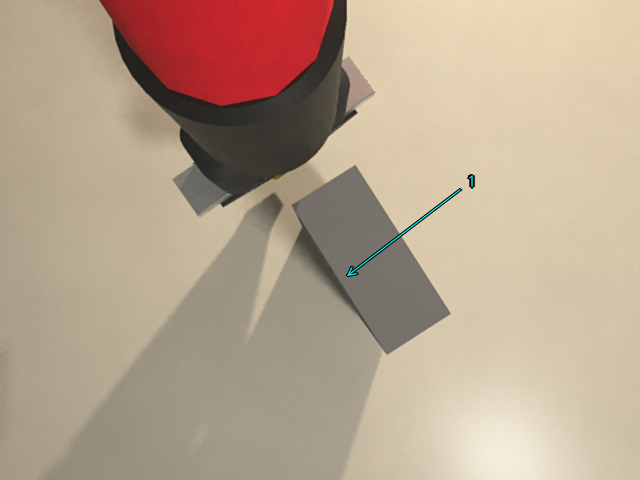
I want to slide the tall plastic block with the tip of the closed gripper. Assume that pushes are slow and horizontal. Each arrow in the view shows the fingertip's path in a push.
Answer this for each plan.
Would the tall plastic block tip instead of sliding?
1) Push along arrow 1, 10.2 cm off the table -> Yes
